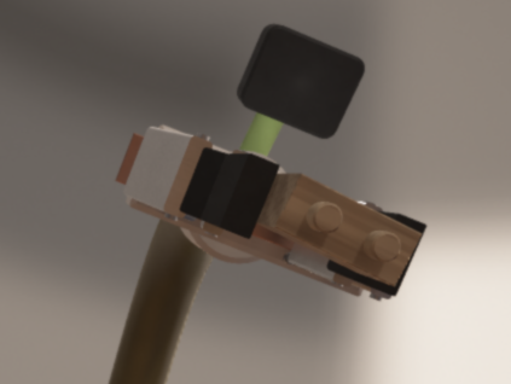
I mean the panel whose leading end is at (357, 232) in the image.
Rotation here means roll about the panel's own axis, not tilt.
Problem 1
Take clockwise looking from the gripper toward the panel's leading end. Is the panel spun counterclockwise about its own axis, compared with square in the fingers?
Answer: yes
